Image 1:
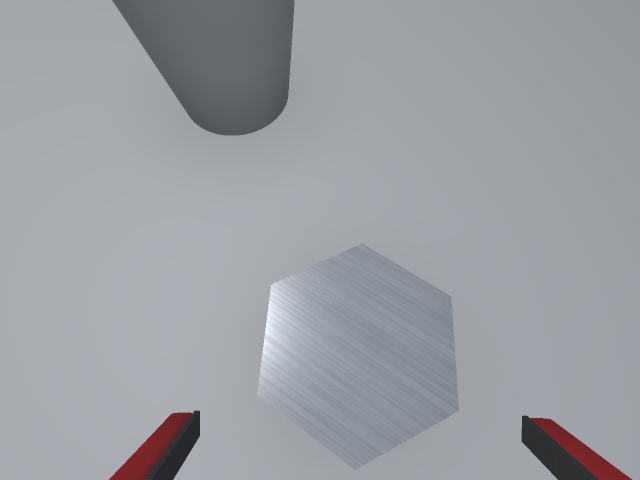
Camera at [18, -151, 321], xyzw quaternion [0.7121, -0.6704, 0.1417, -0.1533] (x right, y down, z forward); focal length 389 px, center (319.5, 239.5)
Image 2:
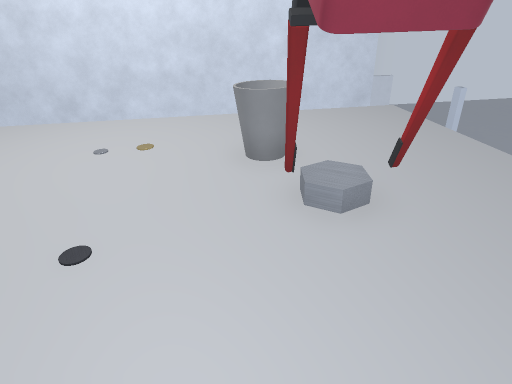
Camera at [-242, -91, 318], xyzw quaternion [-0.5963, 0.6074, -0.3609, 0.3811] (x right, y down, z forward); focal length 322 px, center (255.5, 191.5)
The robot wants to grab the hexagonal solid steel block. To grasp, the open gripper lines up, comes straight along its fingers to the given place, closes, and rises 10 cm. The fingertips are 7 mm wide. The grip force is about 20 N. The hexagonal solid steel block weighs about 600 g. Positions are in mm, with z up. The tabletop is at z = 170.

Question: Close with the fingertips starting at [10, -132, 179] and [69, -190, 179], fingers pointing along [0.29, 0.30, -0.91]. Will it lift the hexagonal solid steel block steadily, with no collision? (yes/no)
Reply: yes
